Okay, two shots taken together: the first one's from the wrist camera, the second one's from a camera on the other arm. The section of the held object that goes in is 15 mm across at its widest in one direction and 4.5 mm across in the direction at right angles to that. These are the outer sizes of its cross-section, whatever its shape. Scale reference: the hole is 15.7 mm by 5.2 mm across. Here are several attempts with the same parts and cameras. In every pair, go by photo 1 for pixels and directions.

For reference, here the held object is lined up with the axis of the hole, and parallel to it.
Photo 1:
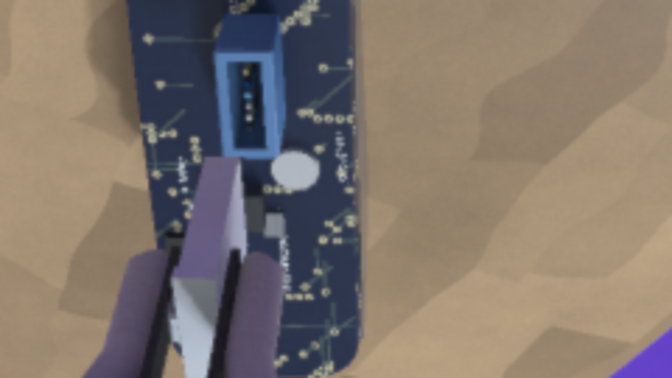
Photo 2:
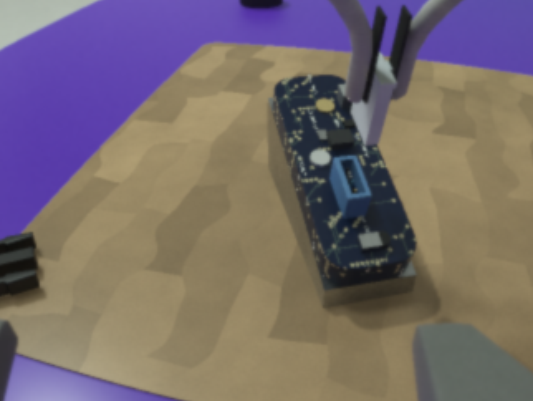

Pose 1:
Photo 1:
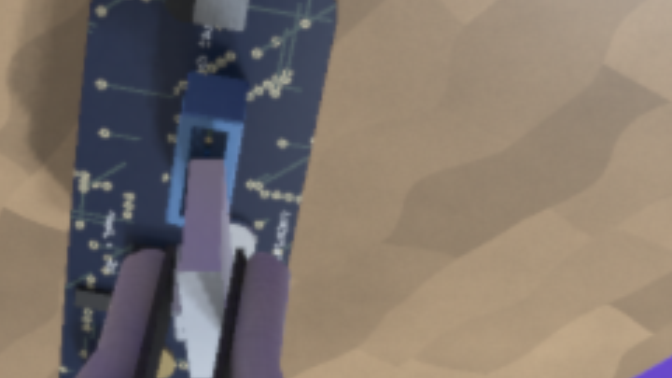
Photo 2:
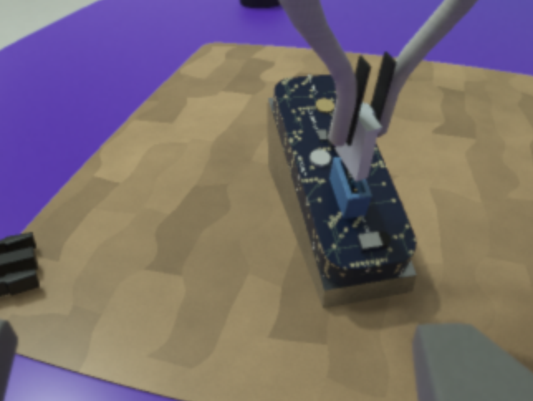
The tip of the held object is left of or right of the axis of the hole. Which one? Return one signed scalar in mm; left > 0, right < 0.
-2
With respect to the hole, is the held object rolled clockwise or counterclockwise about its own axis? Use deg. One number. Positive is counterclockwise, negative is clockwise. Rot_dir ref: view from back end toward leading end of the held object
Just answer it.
12
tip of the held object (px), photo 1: (211, 205)
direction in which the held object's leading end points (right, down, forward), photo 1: [-0.11, -0.33, 0.94]

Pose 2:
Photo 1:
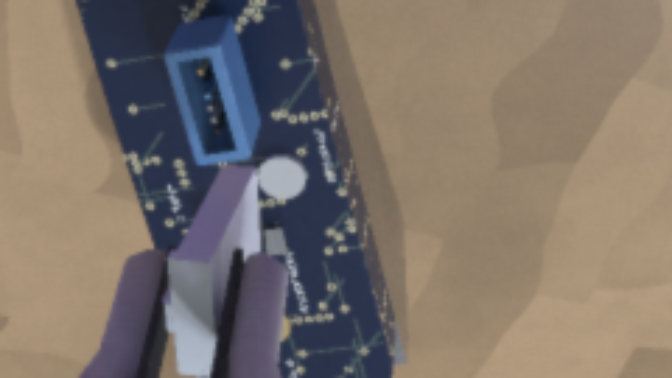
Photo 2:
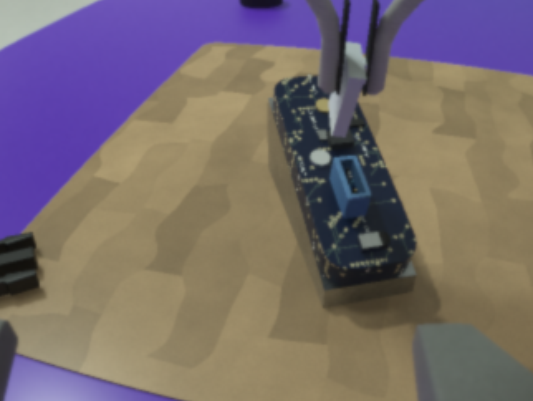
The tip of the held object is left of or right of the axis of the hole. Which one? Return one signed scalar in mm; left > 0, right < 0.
-10
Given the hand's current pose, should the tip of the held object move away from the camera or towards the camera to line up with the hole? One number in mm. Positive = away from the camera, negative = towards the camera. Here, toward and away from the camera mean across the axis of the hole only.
-2
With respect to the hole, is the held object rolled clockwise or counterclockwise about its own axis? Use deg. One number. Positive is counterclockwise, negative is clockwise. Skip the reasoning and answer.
-12
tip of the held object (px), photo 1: (243, 214)
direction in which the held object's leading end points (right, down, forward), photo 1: [0.10, -0.25, 0.96]
